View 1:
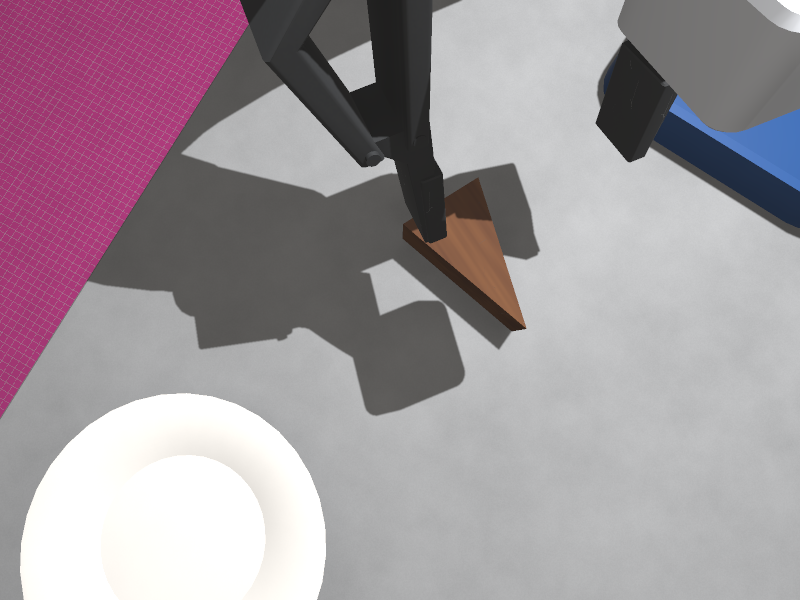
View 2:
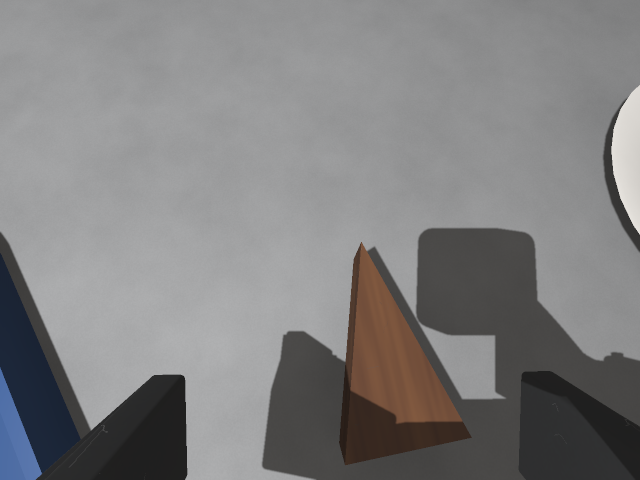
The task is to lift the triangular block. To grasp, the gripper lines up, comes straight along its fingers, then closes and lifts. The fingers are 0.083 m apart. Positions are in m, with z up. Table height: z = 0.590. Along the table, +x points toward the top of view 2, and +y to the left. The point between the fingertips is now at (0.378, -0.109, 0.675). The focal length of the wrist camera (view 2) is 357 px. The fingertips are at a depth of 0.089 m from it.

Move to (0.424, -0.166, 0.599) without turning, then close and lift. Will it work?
No.

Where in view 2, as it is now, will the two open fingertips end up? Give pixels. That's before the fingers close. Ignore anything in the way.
(366, 290) and (533, 290)

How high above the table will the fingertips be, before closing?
0.009 m

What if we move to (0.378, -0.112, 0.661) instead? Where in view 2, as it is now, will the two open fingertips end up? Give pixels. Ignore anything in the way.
(214, 415) and (503, 412)

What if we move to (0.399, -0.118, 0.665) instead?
(237, 339) and (518, 337)

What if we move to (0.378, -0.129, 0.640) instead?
(280, 404) and (520, 401)

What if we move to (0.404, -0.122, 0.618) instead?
(269, 329) and (463, 327)

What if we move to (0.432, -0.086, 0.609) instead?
(197, 268) and (374, 267)

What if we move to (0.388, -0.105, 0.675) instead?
(173, 384) and (496, 381)
